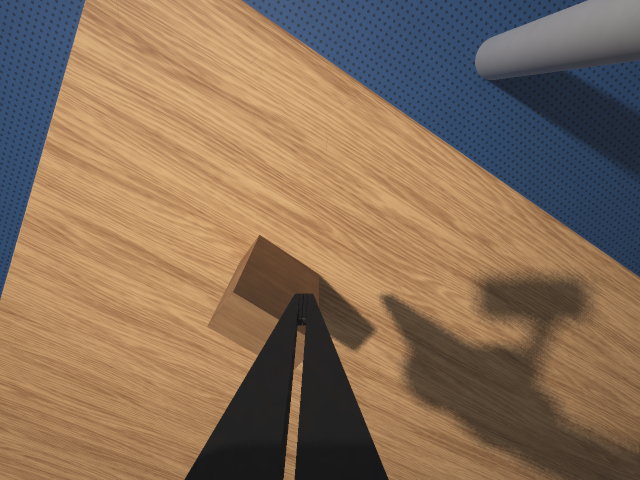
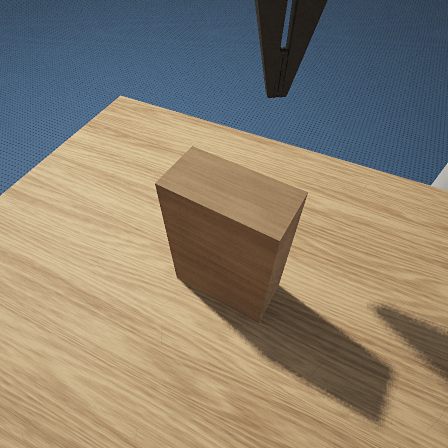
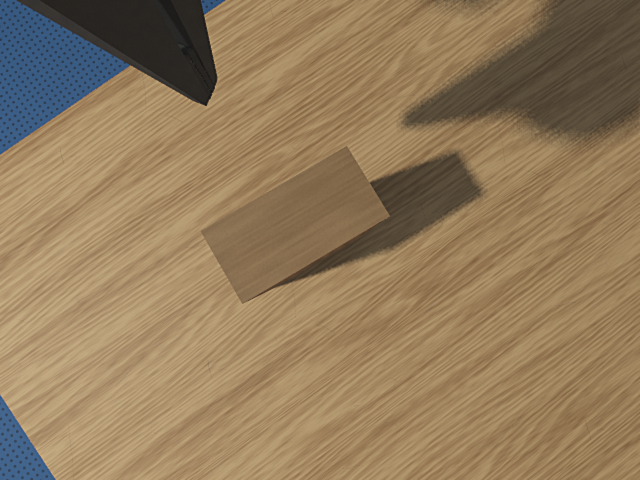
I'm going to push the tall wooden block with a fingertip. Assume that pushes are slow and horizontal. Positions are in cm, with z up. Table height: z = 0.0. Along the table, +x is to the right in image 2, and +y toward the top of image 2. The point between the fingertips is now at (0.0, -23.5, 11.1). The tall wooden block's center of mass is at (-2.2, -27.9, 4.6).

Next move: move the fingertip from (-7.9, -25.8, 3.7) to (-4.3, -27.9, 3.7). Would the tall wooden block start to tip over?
No
